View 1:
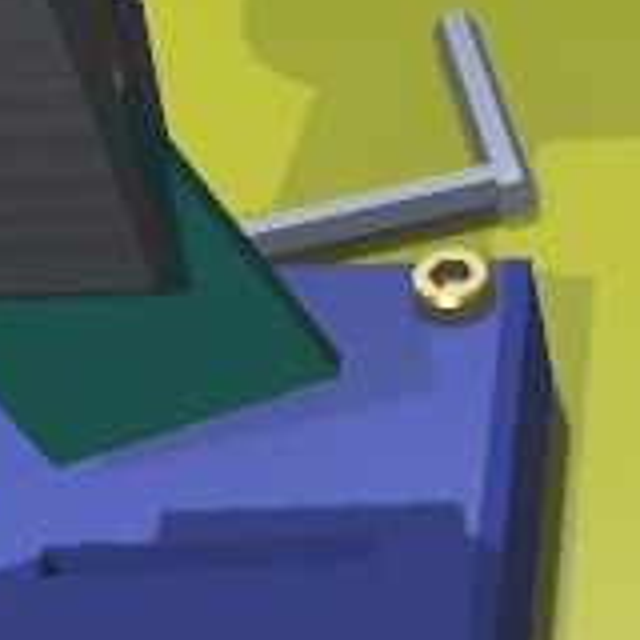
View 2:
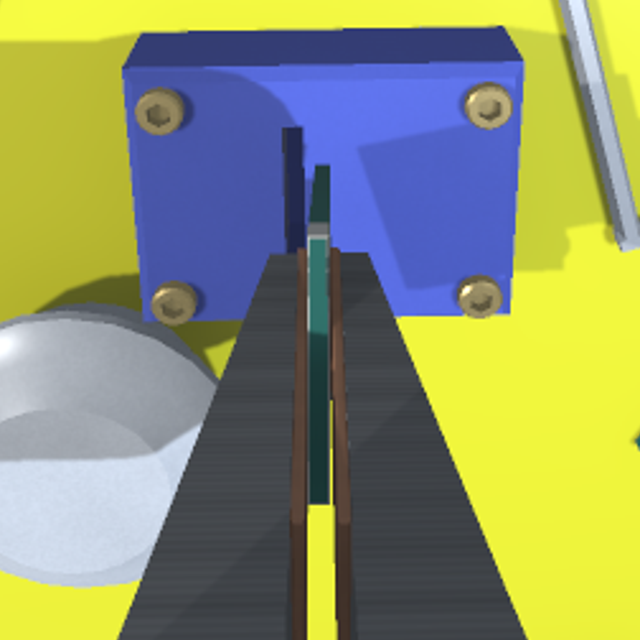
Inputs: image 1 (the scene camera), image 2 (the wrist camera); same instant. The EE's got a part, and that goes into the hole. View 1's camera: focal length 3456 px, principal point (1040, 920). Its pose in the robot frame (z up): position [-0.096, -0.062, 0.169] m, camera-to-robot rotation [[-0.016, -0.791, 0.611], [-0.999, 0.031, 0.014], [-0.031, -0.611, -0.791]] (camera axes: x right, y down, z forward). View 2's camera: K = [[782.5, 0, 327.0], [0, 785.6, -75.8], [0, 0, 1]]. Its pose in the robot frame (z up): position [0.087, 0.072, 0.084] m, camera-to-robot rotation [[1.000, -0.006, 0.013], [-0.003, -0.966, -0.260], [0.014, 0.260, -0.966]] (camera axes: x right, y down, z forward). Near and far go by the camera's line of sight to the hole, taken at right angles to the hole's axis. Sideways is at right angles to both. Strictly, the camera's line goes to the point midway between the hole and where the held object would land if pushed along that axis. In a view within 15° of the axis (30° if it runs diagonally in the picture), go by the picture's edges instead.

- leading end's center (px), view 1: (198, 414)
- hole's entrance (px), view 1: (208, 554)
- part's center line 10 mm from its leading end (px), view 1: (119, 321)
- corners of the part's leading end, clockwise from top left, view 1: (61, 449), (342, 357), (340, 377), (56, 470)
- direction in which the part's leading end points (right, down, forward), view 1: [0.38, 0.54, 0.75]
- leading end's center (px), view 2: (323, 256)
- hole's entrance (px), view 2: (294, 203)
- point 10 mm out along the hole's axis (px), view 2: (292, 248)
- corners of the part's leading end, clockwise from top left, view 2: (315, 164), (330, 164), (331, 350), (315, 350)
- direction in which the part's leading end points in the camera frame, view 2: [0.01, 0.09, 1.00]
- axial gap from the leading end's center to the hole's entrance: 10.4 mm
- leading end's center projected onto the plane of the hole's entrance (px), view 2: (322, 209)
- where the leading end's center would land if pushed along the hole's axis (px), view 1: (229, 514)
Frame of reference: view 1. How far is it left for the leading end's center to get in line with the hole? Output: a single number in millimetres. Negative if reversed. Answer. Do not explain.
2.3
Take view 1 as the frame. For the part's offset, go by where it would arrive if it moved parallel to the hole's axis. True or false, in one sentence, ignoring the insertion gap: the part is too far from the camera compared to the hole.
True, it is too far from the camera.
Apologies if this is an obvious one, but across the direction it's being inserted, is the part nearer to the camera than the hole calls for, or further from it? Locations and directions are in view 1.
further
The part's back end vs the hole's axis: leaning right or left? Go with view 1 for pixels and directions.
left
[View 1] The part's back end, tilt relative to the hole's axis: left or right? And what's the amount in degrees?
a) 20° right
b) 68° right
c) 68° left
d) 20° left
d
